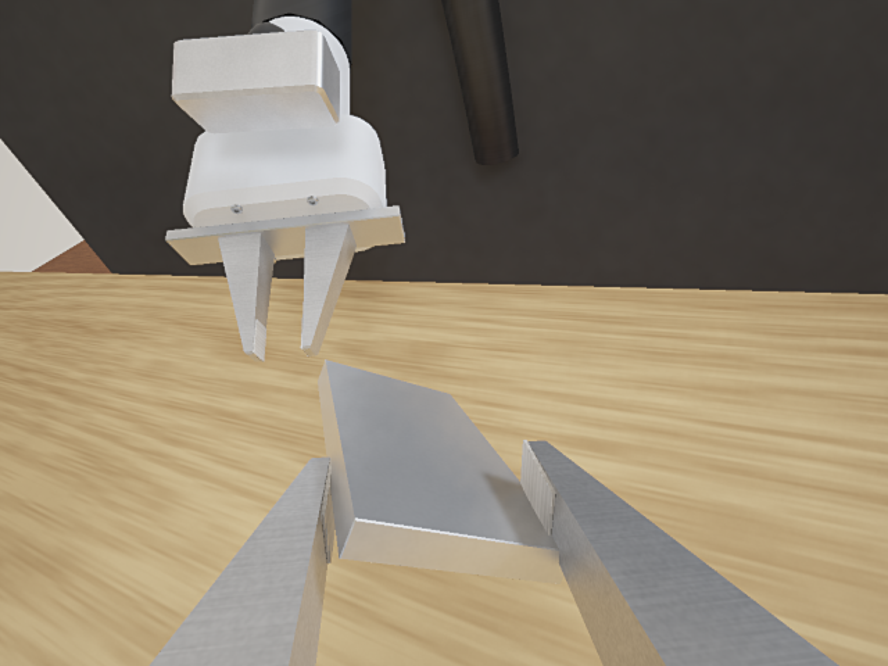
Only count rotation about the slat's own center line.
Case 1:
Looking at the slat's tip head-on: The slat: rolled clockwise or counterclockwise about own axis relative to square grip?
Counterclockwise
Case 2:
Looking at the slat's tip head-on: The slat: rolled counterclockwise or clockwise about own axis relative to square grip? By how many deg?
23.6 degrees counterclockwise
